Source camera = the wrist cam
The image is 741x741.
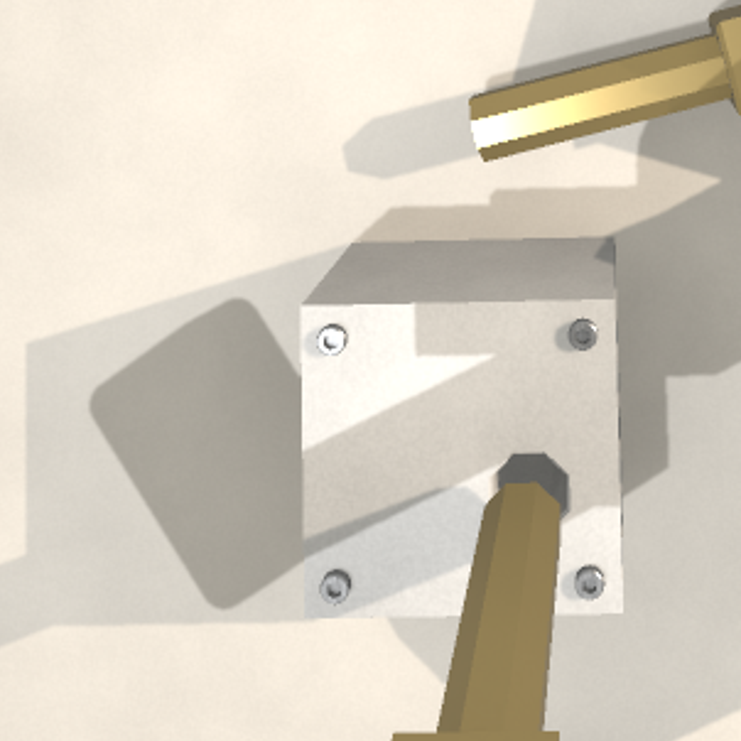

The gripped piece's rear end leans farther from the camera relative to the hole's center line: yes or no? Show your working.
If it were straight, the gripped piece would be seen about 31° from end-on
It's seen about 34° from end-on
Its rear end leans 34 - 31 = 3° farther from the camera, so its leading end points closer to the camera
=> yes
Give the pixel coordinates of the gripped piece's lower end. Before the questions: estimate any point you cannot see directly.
[522, 520]
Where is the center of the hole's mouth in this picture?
[529, 494]
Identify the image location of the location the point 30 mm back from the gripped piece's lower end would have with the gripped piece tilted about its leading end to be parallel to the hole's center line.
[501, 658]
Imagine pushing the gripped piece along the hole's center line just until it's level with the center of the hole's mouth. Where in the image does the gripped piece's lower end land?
[526, 499]
